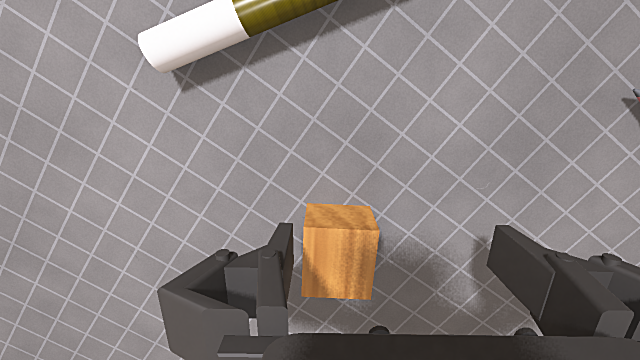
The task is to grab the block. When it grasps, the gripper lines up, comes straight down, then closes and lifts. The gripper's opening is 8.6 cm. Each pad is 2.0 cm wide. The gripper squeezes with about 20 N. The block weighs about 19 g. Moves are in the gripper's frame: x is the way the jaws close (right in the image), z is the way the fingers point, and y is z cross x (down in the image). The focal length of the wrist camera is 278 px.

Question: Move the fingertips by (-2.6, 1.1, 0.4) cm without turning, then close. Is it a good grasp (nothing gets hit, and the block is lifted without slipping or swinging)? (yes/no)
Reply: yes

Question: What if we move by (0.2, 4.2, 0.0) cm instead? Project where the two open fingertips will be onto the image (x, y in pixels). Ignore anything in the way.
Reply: (298, 320) and (476, 322)

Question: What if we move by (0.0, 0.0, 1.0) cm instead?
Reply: (295, 232) and (478, 234)

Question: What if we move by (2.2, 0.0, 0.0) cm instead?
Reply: (344, 244) and (542, 246)

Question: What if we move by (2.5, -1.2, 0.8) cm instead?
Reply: (350, 211) and (541, 213)
